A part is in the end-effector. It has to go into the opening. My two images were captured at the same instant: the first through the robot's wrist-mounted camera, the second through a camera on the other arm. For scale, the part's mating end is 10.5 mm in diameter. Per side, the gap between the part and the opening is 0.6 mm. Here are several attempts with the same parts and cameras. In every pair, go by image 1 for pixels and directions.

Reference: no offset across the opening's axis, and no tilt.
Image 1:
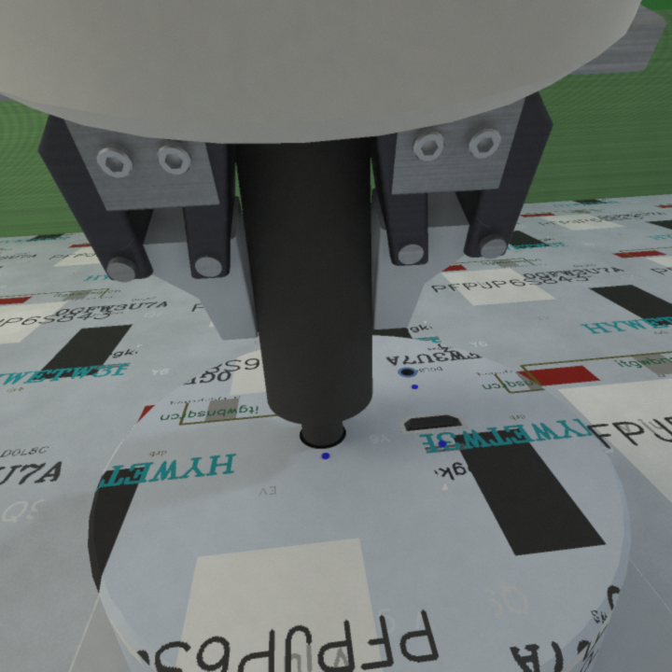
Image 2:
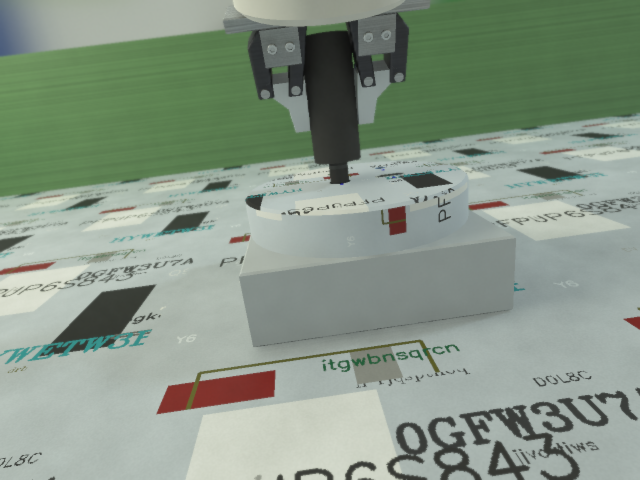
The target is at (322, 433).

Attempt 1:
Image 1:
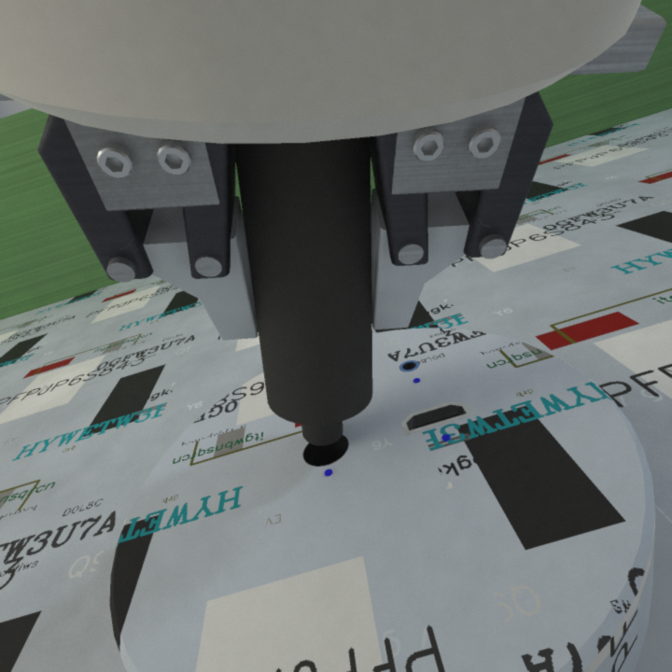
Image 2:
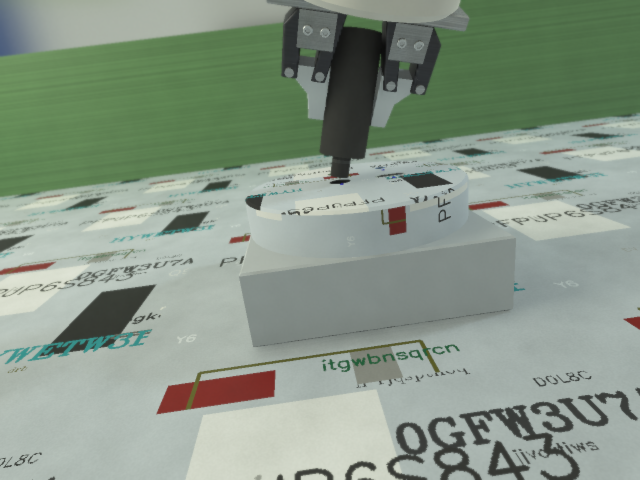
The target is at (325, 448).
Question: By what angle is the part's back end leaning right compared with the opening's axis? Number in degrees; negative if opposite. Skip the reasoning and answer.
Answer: 13

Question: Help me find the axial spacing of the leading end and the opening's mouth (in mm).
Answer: 2.4

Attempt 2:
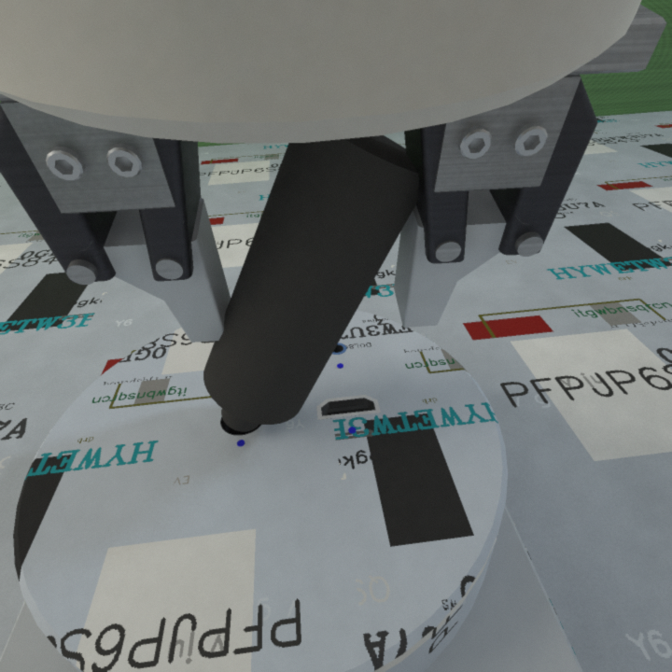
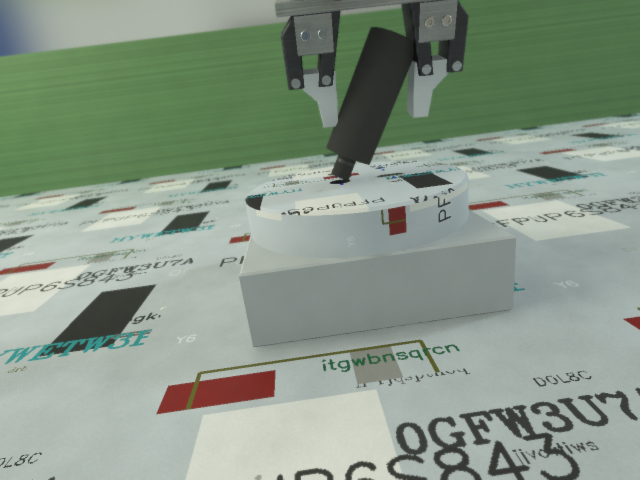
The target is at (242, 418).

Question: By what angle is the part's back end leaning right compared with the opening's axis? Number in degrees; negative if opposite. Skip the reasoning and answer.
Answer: 26

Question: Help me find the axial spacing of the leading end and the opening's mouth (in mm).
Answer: 3.2

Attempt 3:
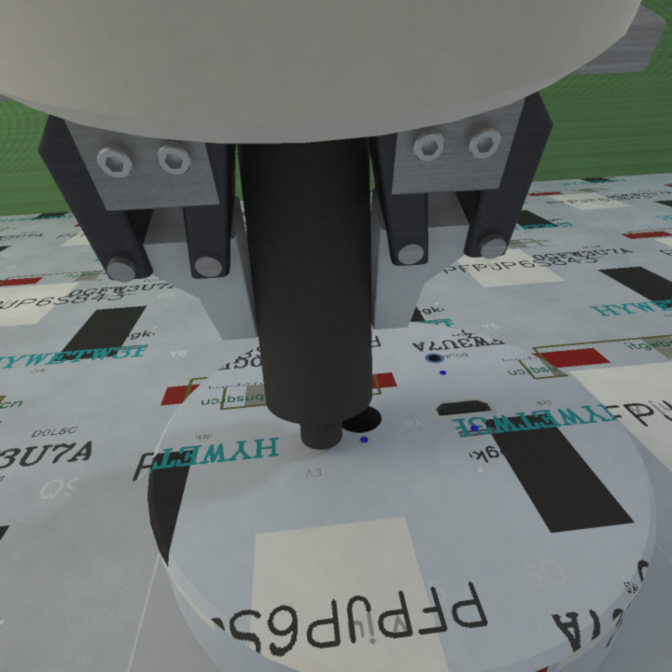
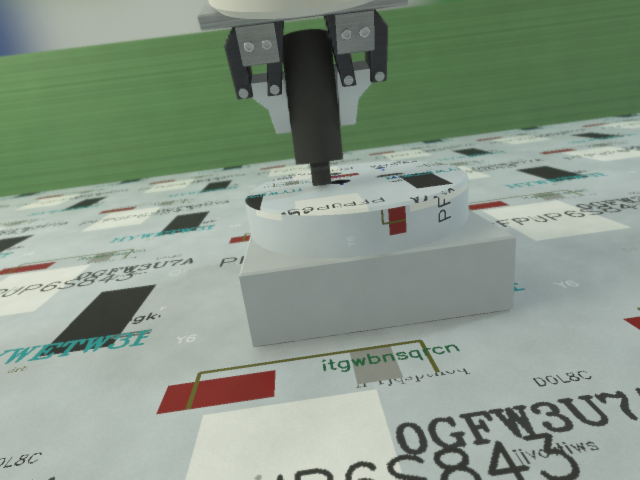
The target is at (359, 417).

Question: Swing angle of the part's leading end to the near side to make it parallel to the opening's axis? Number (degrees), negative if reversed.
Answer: -7

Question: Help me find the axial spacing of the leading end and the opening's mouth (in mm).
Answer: 1.3

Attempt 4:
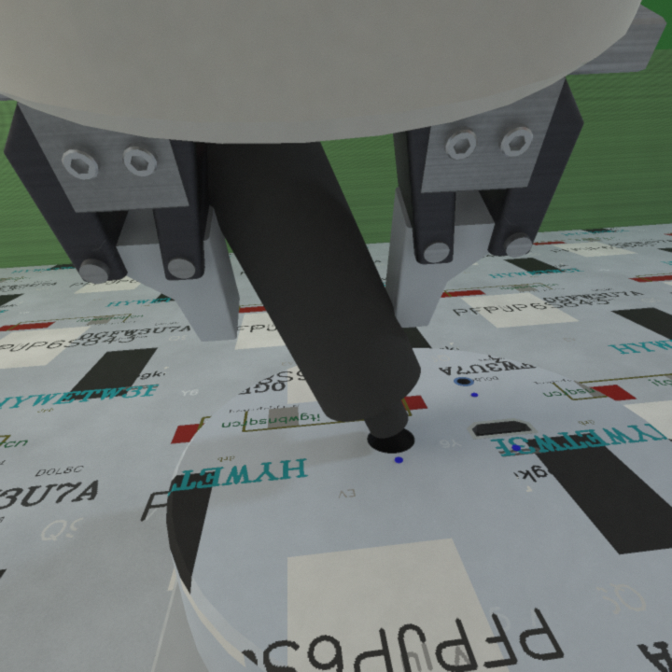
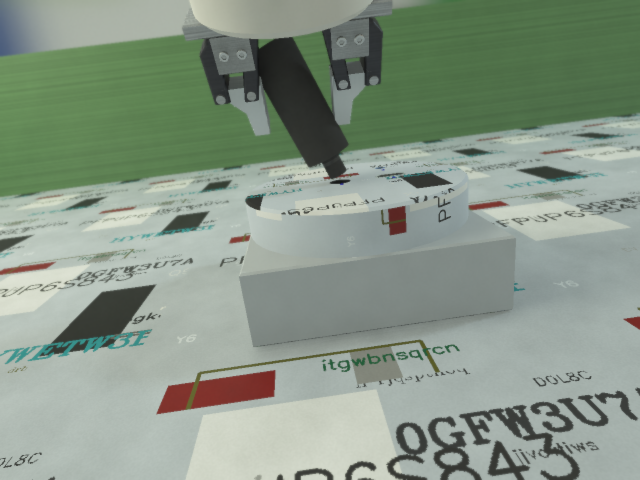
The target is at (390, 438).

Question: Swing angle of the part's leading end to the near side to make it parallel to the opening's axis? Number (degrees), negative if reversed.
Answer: 4

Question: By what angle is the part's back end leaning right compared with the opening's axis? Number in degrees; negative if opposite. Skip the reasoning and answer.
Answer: -22

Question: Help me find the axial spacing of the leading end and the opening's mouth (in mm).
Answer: 4.0

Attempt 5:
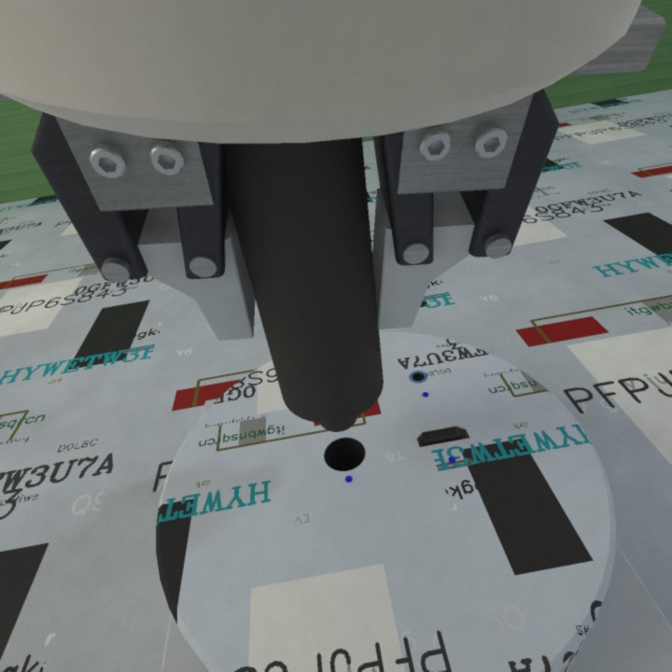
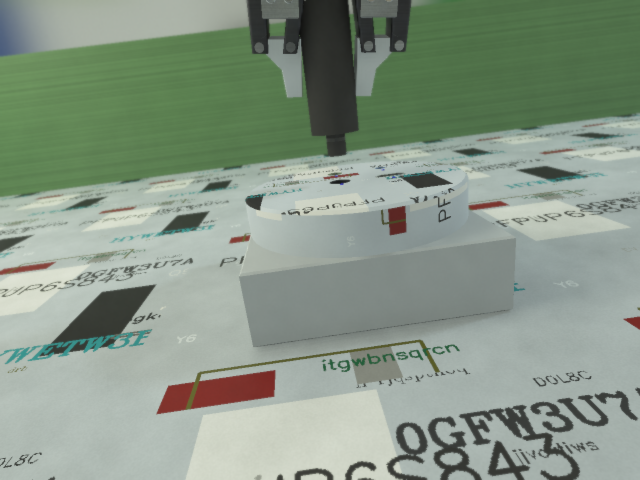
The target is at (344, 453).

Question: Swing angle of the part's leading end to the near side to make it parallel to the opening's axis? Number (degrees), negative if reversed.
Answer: 0

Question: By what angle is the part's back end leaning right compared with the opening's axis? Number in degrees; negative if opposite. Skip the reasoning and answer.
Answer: 0

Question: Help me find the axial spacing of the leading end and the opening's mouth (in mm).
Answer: 14.8
